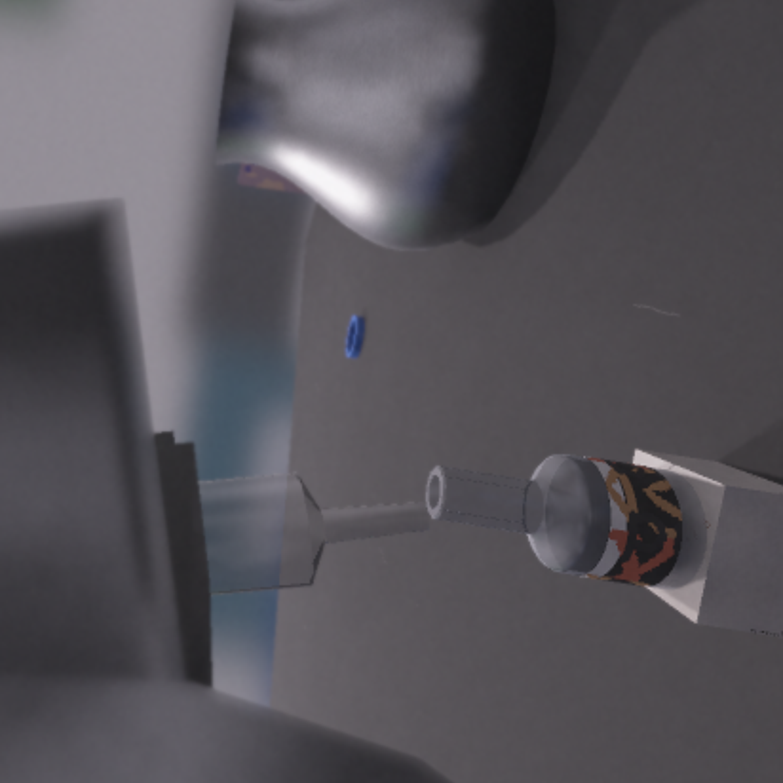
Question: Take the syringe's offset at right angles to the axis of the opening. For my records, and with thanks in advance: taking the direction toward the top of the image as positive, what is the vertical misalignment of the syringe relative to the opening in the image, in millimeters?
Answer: -4 mm
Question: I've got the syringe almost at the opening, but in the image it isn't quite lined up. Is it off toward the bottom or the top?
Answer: bottom
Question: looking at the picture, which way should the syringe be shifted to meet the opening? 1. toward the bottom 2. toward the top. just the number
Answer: 2
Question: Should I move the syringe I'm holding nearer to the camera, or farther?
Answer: I should move it farther.
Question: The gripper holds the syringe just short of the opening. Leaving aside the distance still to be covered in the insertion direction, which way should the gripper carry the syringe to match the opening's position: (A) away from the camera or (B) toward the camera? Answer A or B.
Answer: A
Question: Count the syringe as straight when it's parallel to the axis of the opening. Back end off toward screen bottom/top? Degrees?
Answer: Toward screen bottom, 14.4°
